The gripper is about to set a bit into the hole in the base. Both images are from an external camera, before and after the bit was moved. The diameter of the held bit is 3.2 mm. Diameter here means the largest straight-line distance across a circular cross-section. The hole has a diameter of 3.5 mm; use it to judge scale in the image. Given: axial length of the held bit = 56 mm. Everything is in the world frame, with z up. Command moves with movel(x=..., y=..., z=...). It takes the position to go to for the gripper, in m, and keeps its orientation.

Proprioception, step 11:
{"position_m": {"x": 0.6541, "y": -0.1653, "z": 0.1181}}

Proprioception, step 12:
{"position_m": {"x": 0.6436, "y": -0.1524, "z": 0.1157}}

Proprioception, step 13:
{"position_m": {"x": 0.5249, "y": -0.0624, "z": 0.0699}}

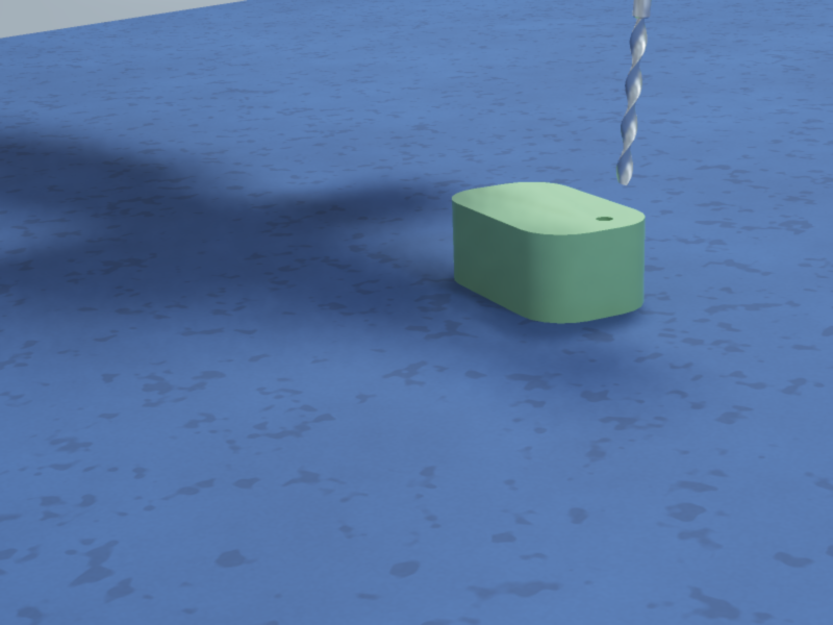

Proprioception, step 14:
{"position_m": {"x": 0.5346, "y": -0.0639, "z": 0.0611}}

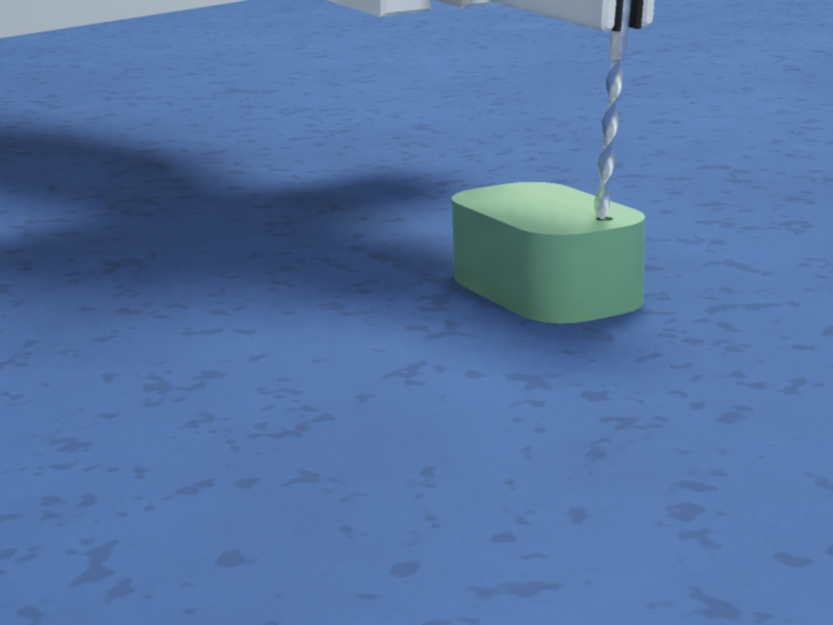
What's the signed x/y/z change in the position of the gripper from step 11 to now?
{"x": -0.1195, "y": 0.1014, "z": -0.0570}
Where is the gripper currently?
{"x": 0.5346, "y": -0.0639, "z": 0.0611}
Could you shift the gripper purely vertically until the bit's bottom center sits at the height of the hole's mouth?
movel(x=0.5346, y=-0.0639, z=0.0609)
